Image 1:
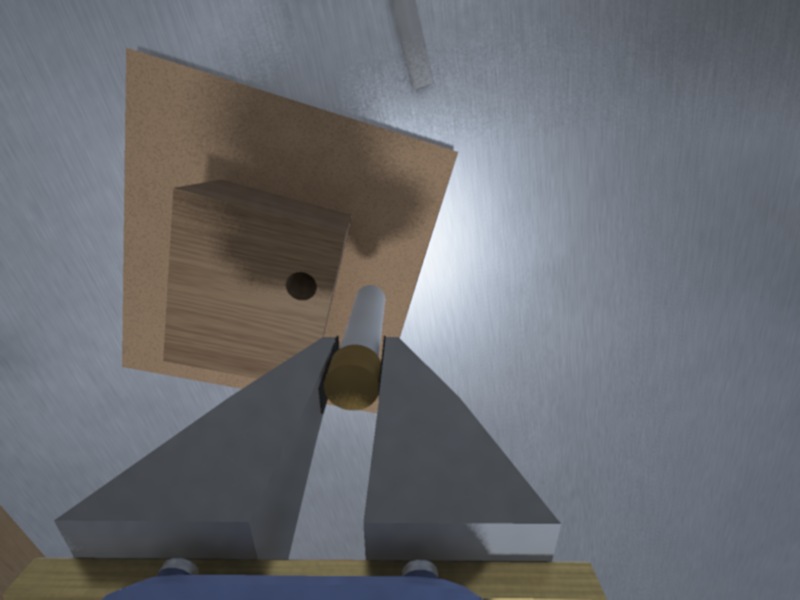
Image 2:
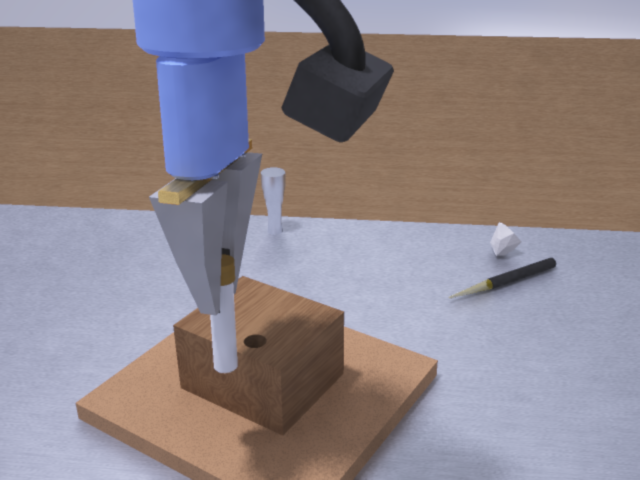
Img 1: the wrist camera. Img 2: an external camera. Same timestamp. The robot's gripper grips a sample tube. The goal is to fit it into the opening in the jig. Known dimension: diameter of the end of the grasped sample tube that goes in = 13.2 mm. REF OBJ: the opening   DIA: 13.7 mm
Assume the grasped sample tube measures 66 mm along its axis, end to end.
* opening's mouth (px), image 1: (301, 286)
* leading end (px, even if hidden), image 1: (370, 297)
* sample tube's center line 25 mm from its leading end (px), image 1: (365, 322)
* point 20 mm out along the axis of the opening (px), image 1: (292, 303)
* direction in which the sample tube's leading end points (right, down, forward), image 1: [0.01, -0.39, 0.92]
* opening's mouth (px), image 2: (255, 341)
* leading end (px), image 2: (226, 367)
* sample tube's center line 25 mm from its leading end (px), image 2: (223, 328)
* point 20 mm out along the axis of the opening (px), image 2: (253, 313)
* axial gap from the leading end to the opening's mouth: 2 mm
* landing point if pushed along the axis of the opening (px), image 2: (226, 370)
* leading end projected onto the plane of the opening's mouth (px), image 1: (370, 295)

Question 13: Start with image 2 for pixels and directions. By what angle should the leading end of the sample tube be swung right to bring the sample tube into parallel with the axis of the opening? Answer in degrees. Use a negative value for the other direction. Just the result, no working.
1

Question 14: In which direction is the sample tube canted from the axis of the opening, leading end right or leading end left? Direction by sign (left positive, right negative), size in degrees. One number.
1

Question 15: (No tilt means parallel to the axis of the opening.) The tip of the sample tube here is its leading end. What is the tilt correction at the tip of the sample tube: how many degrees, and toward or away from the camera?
4° away from the camera

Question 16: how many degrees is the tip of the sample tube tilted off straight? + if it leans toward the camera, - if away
+4°

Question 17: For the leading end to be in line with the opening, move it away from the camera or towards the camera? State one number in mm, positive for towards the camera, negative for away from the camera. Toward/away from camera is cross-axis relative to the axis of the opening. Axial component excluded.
-26

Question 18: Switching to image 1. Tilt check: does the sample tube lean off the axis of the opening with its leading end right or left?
right

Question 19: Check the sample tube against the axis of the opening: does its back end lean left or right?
left

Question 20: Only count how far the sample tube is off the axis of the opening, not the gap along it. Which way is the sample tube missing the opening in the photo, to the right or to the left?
It's missing it to the right.

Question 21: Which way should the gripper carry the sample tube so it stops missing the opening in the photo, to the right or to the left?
It should carry it to the left.
